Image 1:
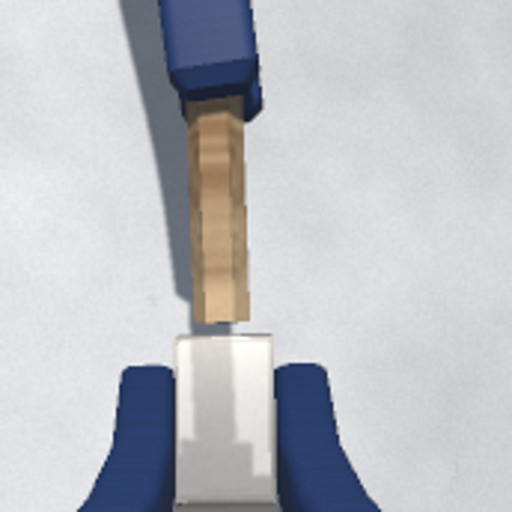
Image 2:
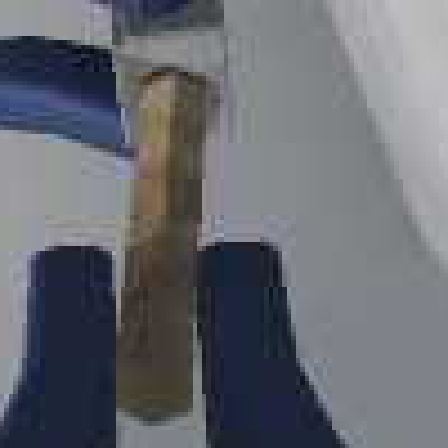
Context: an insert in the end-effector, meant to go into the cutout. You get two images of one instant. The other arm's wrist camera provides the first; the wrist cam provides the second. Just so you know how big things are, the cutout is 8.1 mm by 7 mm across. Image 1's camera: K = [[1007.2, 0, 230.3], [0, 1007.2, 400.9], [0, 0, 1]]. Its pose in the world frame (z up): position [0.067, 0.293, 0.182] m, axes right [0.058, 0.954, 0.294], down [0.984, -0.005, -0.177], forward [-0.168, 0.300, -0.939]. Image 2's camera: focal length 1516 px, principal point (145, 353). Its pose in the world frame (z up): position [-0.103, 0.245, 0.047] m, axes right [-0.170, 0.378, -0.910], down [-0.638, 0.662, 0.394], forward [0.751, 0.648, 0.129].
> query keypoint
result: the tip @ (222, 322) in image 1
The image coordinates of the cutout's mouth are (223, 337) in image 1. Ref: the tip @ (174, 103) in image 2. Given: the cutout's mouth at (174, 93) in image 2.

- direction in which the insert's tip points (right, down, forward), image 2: [0.06, -0.68, 0.73]

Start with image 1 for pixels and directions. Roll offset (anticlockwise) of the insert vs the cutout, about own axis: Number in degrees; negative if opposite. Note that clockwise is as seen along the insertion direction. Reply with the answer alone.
-6

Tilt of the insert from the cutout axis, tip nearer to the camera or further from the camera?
further

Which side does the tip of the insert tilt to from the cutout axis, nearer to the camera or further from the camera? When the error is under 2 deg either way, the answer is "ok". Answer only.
further
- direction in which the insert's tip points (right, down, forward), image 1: [0.04, 1.00, 0.06]
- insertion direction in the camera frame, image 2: [-0.03, -0.69, 0.72]

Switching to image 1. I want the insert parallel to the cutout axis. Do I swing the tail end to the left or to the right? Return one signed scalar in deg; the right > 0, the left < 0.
1
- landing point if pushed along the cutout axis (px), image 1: (222, 337)
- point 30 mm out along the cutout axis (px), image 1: (221, 119)

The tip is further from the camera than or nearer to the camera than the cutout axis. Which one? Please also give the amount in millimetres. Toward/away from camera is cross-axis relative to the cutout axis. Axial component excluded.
0 mm
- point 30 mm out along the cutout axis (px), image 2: (187, 277)

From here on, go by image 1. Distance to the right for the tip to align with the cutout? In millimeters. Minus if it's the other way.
0
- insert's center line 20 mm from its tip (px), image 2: (165, 219)
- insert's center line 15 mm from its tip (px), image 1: (218, 211)
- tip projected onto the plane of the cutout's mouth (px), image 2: (173, 92)

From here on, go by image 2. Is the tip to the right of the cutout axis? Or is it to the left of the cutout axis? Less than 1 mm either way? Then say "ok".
ok
